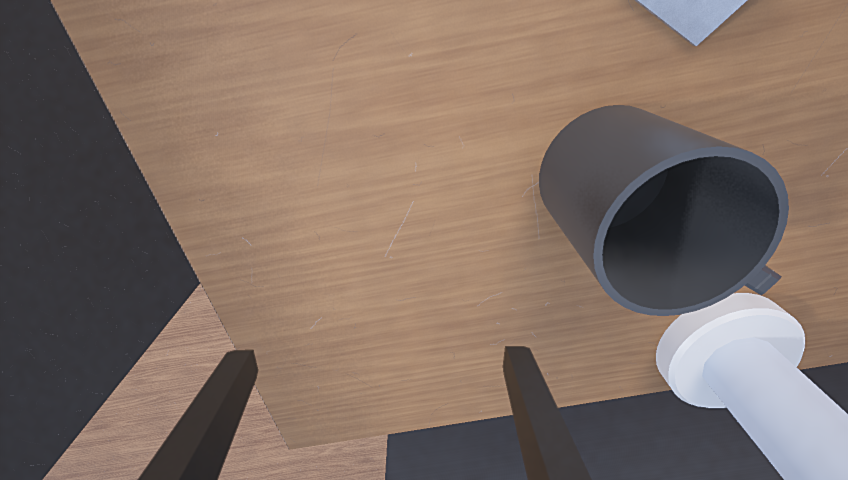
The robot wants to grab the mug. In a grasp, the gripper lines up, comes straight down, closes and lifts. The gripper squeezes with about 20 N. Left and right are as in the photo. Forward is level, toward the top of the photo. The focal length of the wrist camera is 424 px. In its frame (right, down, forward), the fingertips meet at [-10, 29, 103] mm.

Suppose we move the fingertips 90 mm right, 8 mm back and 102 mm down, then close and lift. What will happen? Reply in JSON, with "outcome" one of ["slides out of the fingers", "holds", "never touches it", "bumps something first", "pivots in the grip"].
{"outcome": "holds"}

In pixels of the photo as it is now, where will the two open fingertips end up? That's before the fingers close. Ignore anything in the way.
[523, 213] and [650, 212]

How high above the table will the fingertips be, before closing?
51 mm

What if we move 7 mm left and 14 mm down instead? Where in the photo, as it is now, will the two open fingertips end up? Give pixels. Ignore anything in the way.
[248, 322] and [468, 319]

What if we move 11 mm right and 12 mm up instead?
[291, 399] and [566, 395]
